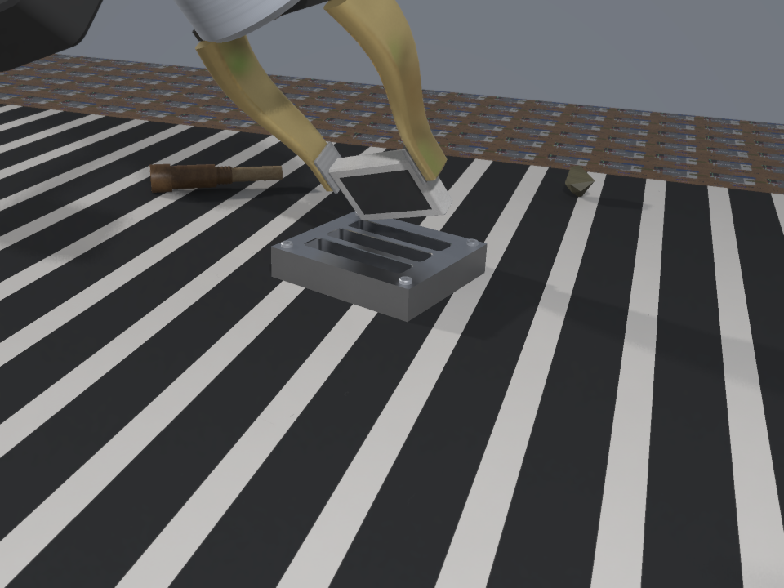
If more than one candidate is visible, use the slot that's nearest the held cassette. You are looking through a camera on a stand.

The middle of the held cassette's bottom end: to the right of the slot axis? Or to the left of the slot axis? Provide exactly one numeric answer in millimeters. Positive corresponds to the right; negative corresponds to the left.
3.6

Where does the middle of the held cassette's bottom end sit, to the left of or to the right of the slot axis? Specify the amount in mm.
Right, 3.6 mm

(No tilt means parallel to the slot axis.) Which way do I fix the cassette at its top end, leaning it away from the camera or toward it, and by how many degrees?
Away from the camera, 16°

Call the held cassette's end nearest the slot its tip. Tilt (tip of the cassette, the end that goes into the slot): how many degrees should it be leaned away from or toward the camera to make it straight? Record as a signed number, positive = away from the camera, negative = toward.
-16°

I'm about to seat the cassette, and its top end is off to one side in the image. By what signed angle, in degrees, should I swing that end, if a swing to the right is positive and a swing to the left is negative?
30°
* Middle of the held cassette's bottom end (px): (406, 212)
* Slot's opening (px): (398, 234)
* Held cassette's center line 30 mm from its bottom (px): (377, 166)
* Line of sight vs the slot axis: 69°
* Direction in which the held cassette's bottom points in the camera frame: [0.48, 0.68, 0.55]
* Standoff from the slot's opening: 12.4 mm
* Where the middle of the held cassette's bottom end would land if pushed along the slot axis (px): (405, 235)
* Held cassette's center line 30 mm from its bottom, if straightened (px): (409, 153)
